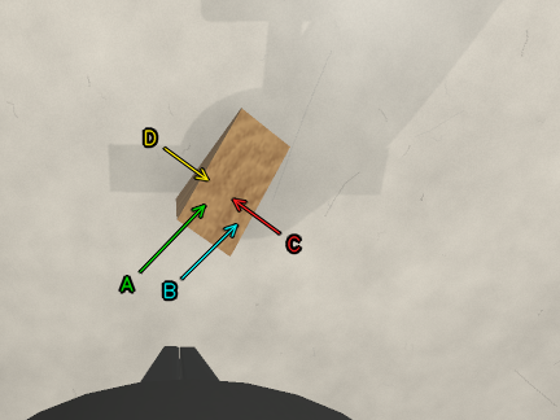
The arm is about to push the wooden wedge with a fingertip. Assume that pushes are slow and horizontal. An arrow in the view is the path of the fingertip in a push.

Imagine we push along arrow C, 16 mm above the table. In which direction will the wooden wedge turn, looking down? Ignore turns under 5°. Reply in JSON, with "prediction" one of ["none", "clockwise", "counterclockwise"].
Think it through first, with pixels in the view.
The push goes from [279, 233] to [234, 200].
In the view, it goes mostly left.
The center of mass is at [224, 191].
The push's line passes through the center of mass.
Pushing left, through the center of mass, slides it with almost no turn.
Answer: {"prediction": "none"}
